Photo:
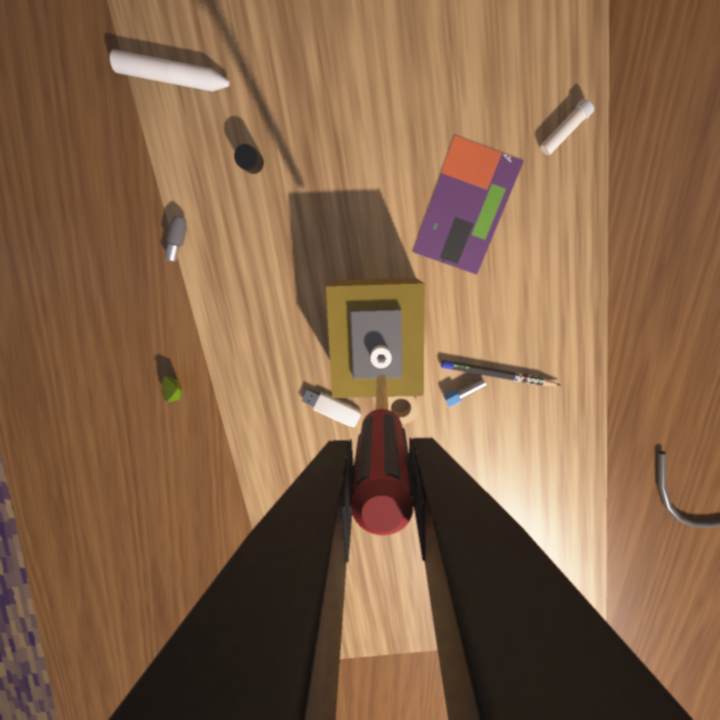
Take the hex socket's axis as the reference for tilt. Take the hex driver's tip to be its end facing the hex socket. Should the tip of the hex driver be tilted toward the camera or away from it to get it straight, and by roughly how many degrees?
Toward the camera, 4°

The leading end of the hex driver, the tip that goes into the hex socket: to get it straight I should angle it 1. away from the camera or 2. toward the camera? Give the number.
2

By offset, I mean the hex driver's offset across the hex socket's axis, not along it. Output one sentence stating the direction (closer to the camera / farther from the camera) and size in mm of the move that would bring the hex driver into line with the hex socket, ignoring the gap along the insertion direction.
Move it 4 mm closer to the camera.
